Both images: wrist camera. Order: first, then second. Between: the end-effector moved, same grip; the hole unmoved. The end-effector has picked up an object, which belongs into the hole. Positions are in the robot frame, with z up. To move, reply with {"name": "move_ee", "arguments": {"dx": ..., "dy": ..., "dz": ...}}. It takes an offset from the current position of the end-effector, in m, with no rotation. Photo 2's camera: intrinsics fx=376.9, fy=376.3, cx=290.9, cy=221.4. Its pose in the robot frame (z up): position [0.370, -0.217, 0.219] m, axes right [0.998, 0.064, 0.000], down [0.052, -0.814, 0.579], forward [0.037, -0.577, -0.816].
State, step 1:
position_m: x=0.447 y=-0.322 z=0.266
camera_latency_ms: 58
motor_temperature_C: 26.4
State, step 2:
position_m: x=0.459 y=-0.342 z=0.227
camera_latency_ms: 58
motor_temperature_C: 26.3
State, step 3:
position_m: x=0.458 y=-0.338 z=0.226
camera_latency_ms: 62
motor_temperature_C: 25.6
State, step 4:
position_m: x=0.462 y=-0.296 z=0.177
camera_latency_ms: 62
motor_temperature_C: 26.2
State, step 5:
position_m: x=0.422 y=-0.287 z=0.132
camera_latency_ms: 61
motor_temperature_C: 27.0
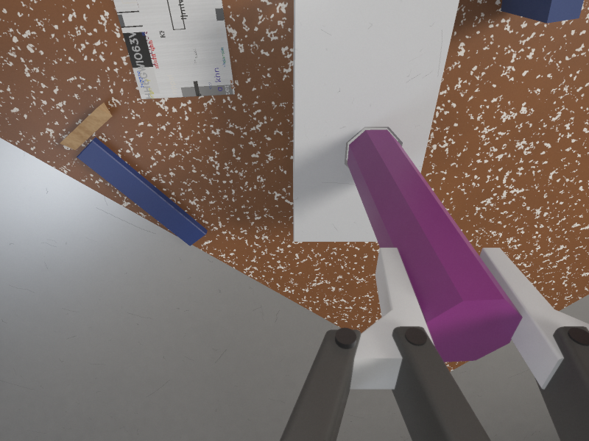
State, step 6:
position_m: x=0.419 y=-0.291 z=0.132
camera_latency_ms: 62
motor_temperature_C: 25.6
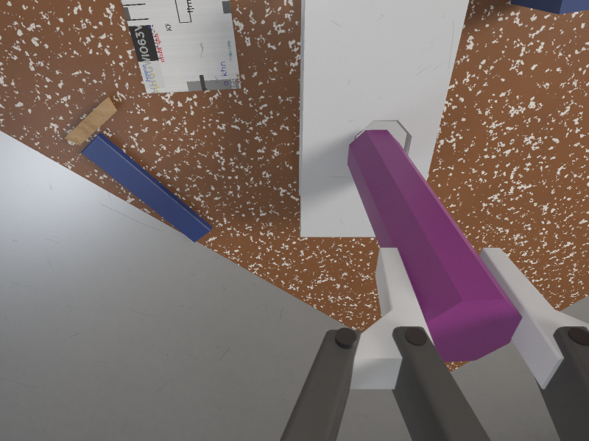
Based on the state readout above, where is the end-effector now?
x=0.419 y=-0.291 z=0.132

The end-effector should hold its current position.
{"name": "move_ee", "arguments": {"dx": 0.000, "dy": 0.000, "dz": 0.000}}

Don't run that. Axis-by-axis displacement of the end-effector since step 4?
x=-0.043 y=0.005 z=-0.045
